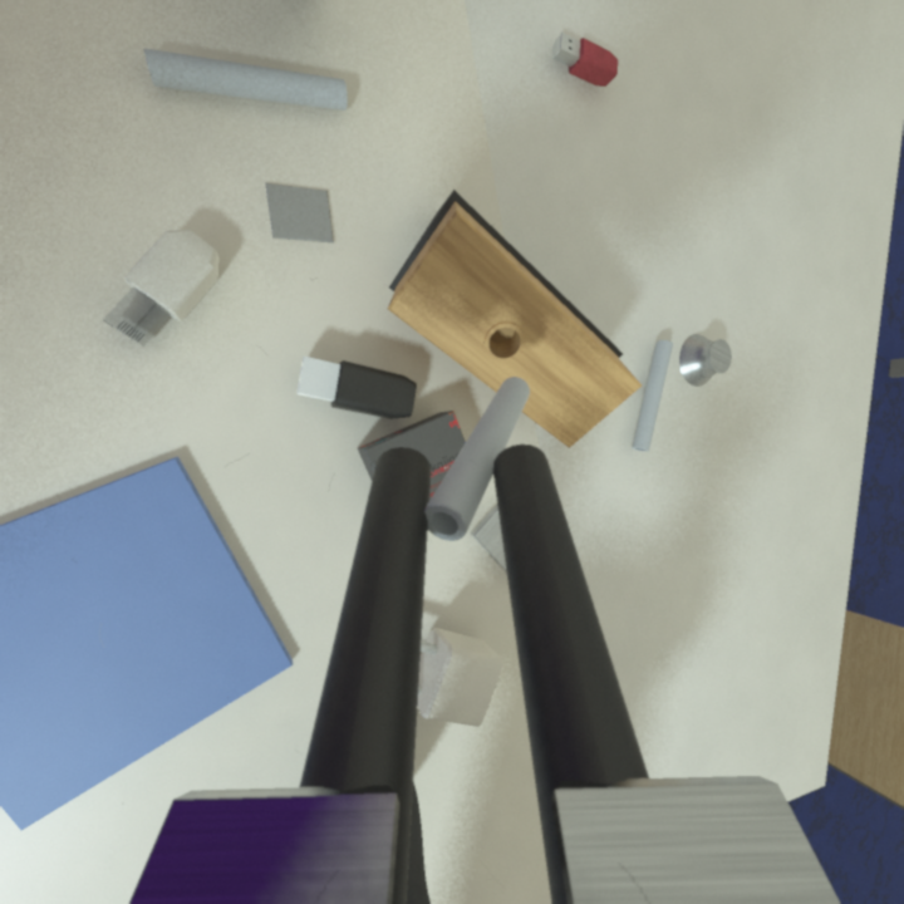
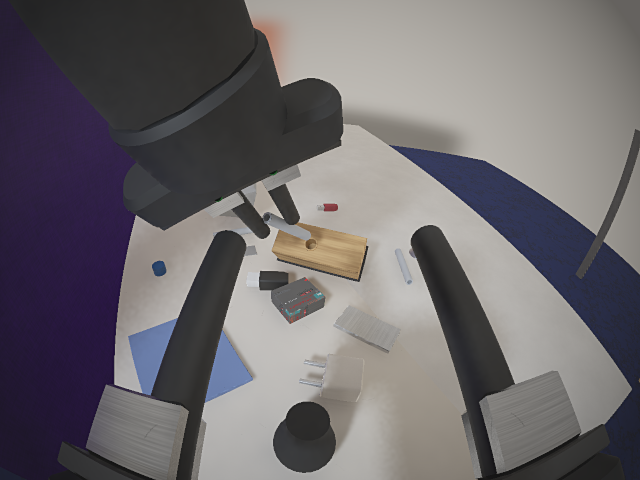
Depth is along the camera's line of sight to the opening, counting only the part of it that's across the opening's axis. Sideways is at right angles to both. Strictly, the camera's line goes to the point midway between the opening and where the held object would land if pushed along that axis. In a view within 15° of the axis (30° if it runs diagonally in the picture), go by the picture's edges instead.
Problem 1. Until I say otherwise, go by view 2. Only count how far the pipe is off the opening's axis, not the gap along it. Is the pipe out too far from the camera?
No

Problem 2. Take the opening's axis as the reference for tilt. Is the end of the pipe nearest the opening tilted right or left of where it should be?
right

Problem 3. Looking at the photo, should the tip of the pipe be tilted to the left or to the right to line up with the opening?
To the left.

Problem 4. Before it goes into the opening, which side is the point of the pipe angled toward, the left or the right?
It's angled toward the right.
